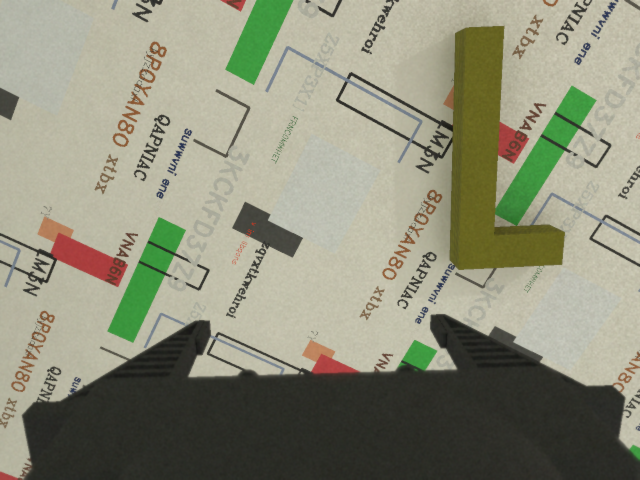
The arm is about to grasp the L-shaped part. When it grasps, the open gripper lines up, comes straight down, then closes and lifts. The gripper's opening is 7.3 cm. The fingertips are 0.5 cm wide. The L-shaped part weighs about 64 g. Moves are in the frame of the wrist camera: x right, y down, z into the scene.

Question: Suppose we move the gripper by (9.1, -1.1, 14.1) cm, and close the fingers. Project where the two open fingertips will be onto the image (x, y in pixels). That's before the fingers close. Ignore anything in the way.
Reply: (409, 269) and (526, 266)

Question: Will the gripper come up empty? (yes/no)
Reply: yes
